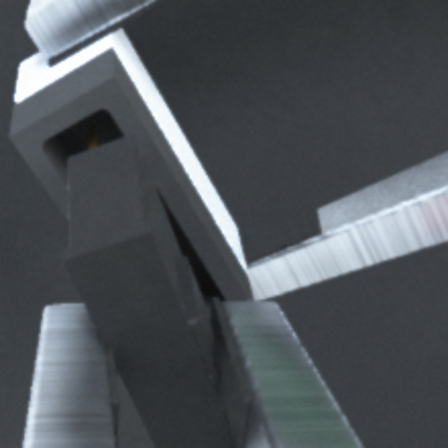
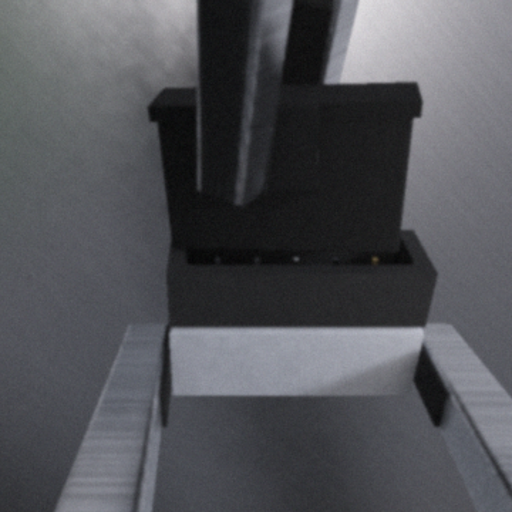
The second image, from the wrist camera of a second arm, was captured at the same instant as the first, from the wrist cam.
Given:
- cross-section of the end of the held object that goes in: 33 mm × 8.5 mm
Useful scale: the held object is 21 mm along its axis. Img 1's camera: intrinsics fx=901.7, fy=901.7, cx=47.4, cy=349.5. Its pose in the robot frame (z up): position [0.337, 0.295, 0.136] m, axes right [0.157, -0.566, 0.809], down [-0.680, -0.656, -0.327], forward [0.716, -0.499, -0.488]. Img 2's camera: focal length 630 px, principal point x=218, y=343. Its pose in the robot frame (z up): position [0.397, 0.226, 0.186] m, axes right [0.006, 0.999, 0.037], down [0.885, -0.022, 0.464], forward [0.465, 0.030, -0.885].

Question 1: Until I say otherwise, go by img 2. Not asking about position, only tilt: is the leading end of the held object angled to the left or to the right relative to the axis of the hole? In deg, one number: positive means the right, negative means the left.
+4

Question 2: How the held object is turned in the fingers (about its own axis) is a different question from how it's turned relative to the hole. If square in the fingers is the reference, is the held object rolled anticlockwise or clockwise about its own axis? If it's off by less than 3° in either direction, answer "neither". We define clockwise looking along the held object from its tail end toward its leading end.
Anticlockwise

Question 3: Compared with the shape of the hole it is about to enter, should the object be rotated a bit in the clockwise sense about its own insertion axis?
No

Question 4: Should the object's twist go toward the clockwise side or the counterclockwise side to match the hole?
counterclockwise
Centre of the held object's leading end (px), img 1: x=145, y=254
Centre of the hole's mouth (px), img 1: x=141, y=232
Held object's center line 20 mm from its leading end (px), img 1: x=160, y=362
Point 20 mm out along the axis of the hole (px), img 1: x=150, y=329
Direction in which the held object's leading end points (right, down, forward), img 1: [0.00, -0.67, 0.75]
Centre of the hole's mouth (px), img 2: x=297, y=250
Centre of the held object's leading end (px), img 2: x=283, y=238
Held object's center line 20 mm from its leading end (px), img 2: x=283, y=100
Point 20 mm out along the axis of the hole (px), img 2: x=308, y=115
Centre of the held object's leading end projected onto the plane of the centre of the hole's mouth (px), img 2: x=283, y=248
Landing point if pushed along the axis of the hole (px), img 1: x=144, y=246
